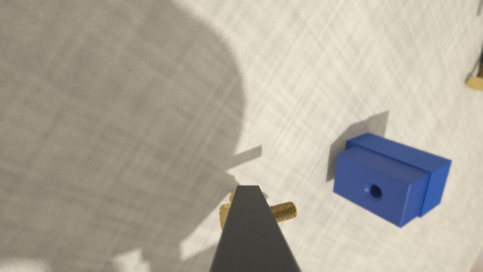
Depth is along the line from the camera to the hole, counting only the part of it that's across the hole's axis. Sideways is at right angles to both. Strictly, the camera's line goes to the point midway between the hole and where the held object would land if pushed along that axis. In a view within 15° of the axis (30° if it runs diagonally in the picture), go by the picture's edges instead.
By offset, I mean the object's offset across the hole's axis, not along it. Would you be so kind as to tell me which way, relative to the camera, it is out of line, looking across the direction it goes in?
Toward the camera
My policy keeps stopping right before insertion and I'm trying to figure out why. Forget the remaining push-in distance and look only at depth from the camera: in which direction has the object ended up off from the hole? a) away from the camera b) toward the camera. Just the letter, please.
b
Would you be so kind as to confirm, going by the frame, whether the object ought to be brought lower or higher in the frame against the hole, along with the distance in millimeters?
Lower, 7.0 mm
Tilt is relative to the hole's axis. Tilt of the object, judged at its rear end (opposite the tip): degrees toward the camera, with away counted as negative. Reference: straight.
-10°
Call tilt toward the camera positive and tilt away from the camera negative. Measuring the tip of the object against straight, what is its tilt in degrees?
+10°
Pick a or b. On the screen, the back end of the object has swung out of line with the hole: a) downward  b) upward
b
